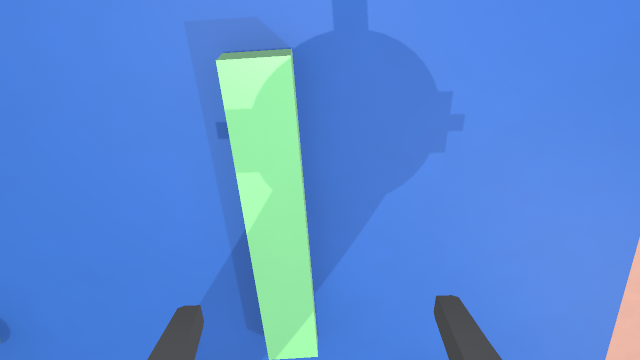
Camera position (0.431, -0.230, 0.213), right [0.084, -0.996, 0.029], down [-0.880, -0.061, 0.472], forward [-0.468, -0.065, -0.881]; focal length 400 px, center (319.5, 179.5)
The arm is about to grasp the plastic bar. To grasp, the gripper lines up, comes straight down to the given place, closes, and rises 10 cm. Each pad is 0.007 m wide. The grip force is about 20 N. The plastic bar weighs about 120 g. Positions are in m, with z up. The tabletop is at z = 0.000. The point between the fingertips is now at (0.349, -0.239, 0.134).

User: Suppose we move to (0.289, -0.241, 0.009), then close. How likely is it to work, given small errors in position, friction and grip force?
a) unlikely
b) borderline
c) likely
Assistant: a
